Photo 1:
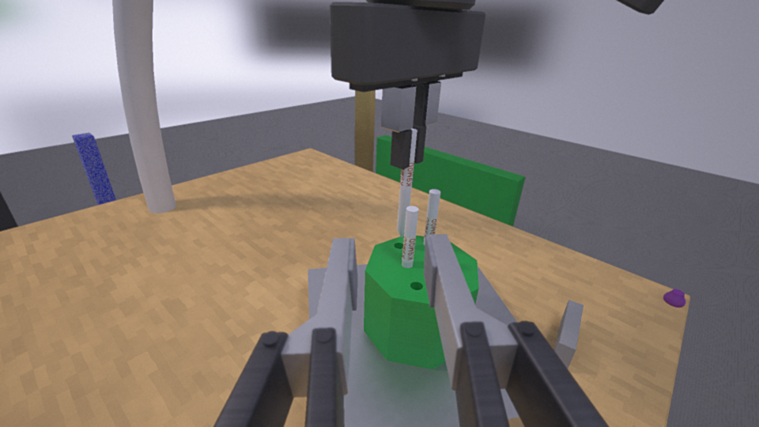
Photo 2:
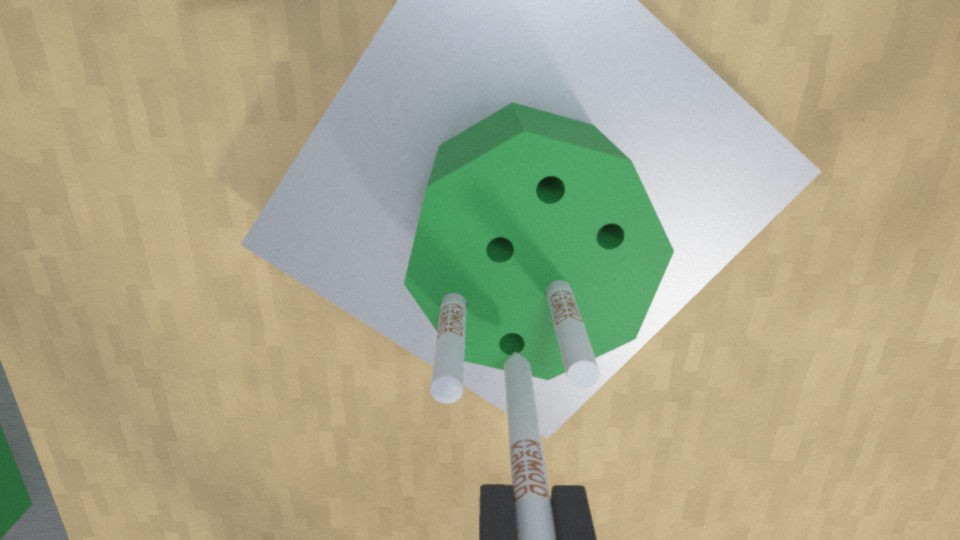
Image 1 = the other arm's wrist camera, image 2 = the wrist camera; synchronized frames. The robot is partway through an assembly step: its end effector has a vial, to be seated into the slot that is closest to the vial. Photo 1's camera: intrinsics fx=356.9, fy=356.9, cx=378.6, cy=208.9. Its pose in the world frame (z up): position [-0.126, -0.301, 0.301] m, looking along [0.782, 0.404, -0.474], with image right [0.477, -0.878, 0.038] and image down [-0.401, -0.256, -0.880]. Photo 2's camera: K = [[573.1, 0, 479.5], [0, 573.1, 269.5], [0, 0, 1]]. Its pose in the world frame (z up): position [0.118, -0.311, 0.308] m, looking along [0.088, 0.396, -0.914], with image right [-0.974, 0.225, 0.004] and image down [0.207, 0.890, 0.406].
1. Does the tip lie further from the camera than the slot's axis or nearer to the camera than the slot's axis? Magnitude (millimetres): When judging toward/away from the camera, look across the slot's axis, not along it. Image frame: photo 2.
2.0 mm nearer
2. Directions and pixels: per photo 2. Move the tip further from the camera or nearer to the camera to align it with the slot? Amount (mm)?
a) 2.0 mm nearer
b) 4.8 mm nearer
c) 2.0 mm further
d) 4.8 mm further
c
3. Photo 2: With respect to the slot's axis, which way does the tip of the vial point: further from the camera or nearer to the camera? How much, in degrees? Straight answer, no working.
0 deg
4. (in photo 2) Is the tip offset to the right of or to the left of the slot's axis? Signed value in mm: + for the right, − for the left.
1.0
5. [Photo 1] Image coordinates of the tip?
[401, 236]
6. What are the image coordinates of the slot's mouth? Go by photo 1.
[399, 245]
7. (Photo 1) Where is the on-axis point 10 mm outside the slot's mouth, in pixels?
[400, 236]
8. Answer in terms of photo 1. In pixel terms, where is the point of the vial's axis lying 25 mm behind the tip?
[403, 212]
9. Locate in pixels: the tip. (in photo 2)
[515, 355]
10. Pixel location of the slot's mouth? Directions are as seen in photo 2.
[511, 344]
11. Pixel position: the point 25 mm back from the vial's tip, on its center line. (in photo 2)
[520, 395]
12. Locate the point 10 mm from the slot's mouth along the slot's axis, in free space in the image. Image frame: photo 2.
[513, 357]
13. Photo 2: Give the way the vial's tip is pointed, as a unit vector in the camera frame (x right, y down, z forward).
[0.00, -0.40, 0.92]
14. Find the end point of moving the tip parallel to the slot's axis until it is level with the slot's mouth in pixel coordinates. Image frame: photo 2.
[513, 339]
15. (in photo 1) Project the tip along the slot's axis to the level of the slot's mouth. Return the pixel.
[400, 247]
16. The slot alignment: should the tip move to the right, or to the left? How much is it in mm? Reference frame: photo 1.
1.2 mm left
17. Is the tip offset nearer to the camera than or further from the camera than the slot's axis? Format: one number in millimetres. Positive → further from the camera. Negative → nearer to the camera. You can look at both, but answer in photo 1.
-1.9
